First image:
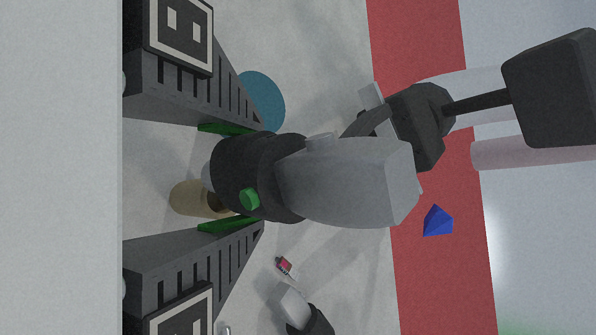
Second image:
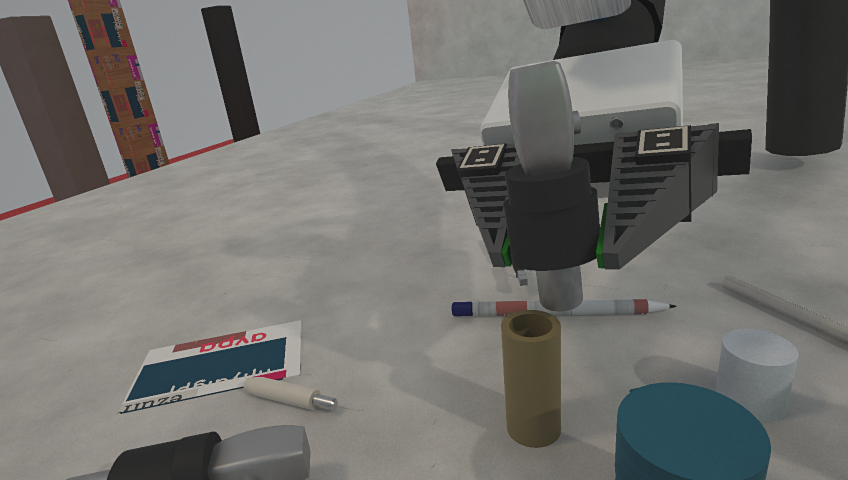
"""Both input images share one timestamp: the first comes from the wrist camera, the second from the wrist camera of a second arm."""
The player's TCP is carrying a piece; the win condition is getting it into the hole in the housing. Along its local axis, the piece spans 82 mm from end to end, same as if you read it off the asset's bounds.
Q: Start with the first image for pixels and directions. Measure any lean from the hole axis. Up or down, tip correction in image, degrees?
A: Down 5.3°
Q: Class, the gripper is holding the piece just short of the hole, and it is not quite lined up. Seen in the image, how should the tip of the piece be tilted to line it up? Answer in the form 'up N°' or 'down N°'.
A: down 5.3°
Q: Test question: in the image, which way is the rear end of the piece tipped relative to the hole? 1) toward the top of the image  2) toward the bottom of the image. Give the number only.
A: 2
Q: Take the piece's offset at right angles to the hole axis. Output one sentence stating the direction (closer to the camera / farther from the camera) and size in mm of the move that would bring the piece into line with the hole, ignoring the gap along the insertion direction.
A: Move it 5.7 mm farther from the camera.
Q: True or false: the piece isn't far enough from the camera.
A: True
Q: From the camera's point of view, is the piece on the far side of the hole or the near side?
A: The near side
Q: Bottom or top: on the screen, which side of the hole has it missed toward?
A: top
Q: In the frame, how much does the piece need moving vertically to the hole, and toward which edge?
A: 10.2 mm, toward the bottom edge
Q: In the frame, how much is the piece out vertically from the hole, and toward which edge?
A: 10.2 mm, toward the top edge
